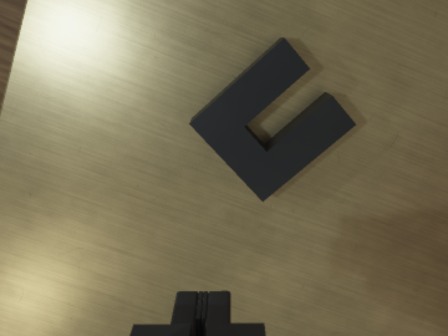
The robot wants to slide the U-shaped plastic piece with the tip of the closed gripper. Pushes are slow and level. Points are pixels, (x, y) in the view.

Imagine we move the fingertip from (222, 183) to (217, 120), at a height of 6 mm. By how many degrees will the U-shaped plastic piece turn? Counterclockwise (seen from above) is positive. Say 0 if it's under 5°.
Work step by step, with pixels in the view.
In the view, it goes mostly up.
The center of mass is at (267, 124).
The push's line passes left of the center of mass.
Pushing up, left of the center of mass, turns it clockwise.
Answer: -24
